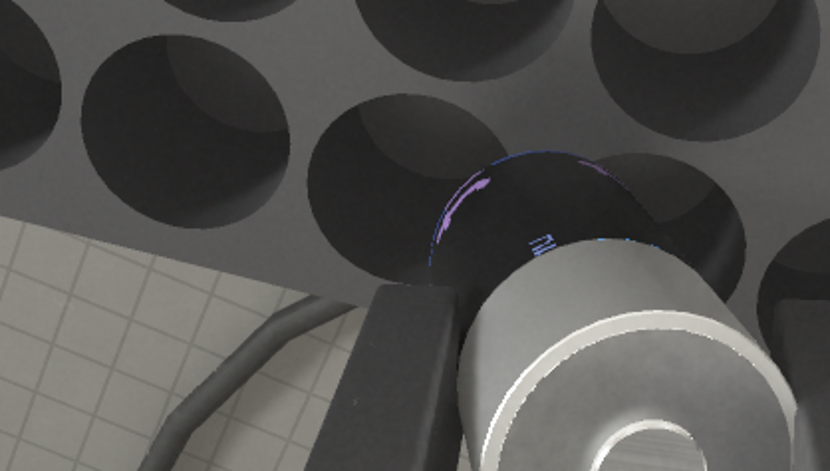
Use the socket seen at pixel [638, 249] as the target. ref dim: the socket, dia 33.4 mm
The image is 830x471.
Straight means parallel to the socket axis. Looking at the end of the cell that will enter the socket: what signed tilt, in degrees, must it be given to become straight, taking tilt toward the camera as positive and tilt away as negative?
12°
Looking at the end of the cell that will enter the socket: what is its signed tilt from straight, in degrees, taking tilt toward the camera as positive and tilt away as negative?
-12°
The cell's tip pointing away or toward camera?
away
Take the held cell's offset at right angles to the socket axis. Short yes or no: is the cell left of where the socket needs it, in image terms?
Yes
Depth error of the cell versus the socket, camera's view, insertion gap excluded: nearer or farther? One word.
nearer
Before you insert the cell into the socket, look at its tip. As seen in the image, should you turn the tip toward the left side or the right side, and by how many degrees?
The right side, 13 degrees
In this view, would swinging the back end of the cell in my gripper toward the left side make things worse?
No
